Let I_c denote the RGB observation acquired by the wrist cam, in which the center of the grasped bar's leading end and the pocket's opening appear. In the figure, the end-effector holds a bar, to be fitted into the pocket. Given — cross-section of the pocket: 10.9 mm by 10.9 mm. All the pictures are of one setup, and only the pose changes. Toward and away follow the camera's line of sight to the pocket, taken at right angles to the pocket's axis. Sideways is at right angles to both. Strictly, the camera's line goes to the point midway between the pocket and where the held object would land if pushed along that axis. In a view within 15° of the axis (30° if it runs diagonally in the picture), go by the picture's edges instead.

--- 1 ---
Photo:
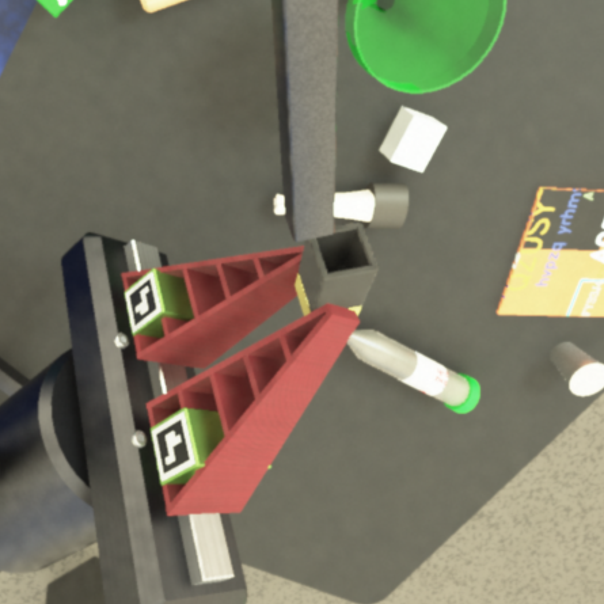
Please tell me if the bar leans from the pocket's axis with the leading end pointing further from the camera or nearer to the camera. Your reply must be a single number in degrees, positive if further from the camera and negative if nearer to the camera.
-8

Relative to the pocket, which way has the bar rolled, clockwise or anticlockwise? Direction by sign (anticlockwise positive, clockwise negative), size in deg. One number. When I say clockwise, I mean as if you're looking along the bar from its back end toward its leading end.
0

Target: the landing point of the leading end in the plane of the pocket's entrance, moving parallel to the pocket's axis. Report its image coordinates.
(304, 241)

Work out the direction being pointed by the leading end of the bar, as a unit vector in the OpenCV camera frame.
[0.16, 0.68, 0.72]

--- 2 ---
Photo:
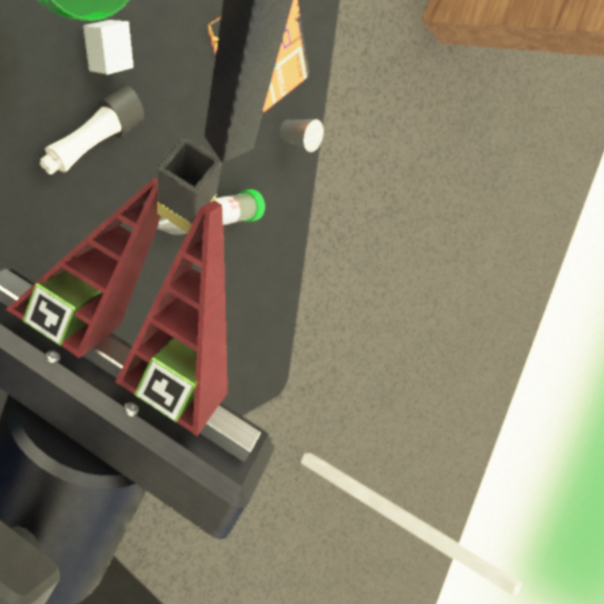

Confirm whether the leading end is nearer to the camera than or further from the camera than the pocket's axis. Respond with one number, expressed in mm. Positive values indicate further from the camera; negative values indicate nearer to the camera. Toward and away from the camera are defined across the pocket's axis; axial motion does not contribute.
-4.2

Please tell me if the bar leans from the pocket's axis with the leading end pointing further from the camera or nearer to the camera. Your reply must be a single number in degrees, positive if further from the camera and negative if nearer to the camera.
0

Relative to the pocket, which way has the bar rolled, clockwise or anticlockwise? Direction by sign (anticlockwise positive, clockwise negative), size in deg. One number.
-26

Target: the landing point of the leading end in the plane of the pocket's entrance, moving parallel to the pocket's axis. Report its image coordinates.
(221, 180)

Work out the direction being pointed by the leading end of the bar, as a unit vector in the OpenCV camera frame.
[-0.04, 0.42, 0.91]

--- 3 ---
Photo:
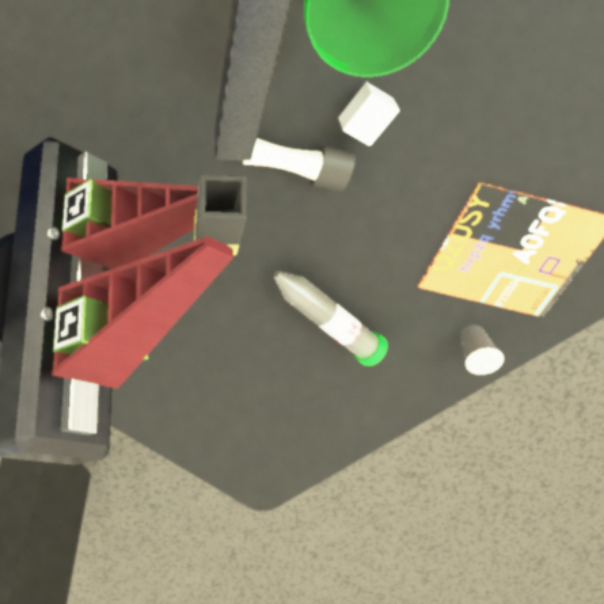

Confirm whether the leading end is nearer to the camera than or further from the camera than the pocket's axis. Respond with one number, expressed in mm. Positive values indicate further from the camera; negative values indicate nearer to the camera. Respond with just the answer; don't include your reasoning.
0.0

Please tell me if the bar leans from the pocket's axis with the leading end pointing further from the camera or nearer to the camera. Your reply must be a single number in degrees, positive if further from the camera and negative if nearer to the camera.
0

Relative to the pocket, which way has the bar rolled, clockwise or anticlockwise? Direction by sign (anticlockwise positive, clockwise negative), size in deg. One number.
0

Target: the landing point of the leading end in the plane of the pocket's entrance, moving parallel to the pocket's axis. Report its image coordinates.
(223, 195)

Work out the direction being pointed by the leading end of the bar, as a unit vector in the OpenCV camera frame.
[-0.03, 0.42, 0.91]

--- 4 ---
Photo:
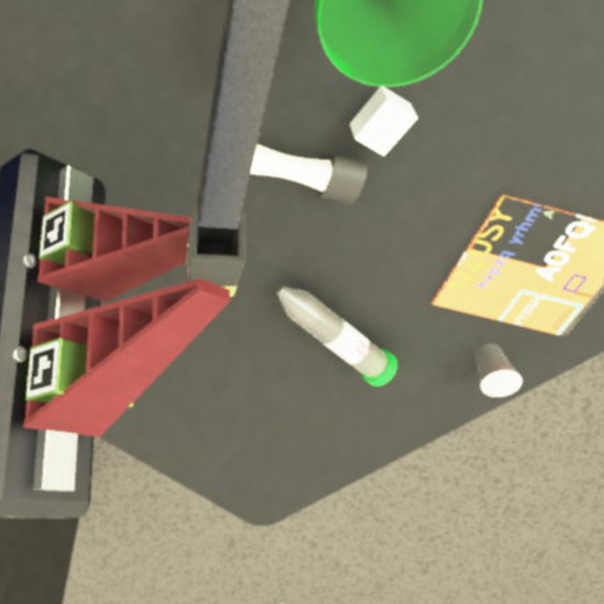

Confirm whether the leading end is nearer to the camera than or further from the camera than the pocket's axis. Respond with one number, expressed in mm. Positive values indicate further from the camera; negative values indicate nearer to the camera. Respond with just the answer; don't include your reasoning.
+1.6

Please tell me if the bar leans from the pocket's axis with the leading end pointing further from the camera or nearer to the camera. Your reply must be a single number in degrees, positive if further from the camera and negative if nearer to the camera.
-17

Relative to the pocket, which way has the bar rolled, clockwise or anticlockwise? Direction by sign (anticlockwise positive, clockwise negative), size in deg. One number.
+1

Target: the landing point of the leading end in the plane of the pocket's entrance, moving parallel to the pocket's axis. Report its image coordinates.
(214, 228)

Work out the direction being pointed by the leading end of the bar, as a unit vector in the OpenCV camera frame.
[-0.08, 0.64, 0.76]

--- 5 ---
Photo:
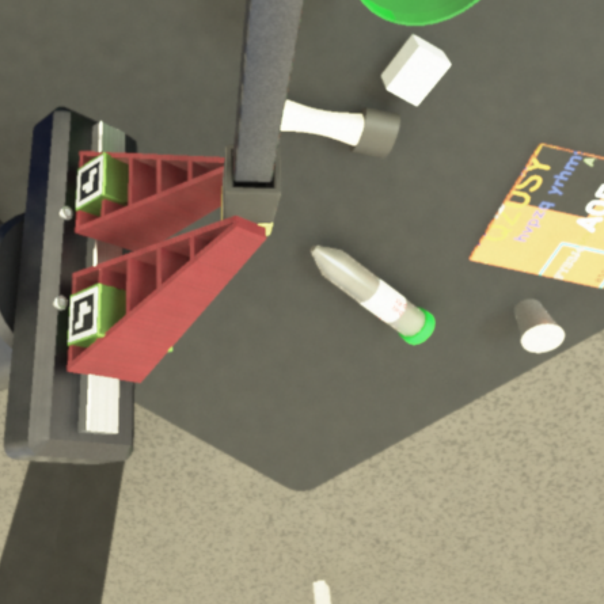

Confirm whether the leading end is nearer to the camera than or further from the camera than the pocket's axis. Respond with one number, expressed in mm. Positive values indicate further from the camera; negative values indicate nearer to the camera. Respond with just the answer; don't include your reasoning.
0.0

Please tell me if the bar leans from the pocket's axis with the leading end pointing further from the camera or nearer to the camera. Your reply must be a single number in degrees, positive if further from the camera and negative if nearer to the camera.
-7

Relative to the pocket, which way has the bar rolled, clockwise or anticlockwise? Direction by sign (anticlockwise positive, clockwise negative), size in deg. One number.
0

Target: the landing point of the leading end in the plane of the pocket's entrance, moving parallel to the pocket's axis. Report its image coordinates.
(251, 168)

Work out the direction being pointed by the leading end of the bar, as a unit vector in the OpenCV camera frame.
[0.02, 0.50, 0.87]

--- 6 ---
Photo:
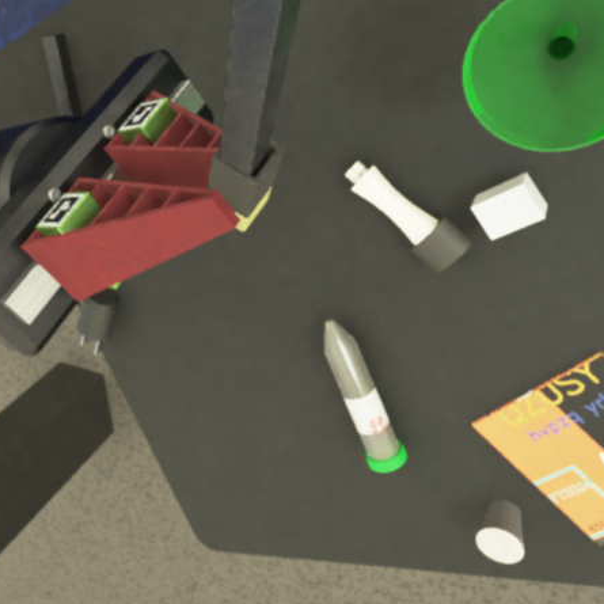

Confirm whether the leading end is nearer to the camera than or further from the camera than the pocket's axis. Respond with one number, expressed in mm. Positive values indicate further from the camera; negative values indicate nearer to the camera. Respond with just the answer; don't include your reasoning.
-2.4

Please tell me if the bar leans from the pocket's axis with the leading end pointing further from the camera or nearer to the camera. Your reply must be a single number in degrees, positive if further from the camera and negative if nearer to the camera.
-1

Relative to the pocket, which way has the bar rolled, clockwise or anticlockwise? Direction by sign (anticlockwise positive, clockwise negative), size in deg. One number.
+2

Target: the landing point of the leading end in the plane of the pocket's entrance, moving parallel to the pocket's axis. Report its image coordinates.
(242, 158)

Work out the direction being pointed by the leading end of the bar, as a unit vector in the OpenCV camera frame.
[0.00, 0.45, 0.89]

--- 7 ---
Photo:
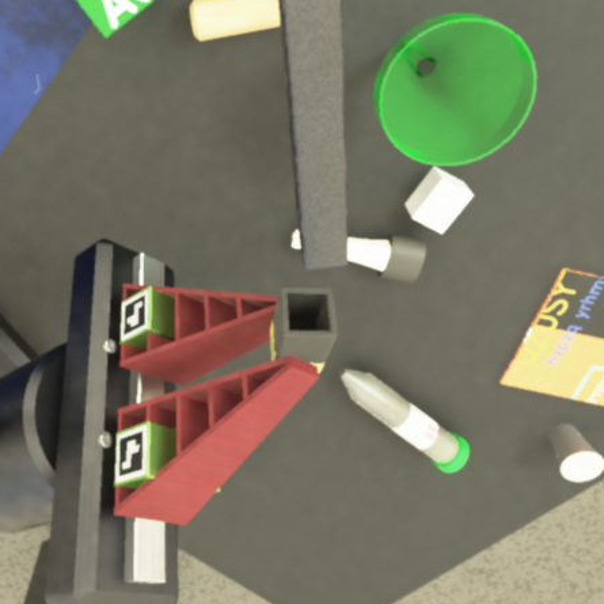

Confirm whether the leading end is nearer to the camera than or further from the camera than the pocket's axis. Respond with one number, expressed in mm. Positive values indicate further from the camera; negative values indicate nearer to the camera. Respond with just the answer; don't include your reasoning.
+1.3

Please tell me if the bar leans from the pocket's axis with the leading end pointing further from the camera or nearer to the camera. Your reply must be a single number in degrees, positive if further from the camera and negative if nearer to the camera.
-14

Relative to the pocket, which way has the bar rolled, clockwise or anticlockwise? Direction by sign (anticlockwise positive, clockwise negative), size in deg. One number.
+3

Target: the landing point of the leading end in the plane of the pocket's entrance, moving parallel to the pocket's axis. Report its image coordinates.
(305, 305)

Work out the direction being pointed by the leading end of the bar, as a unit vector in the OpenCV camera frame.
[0.18, 0.76, 0.63]
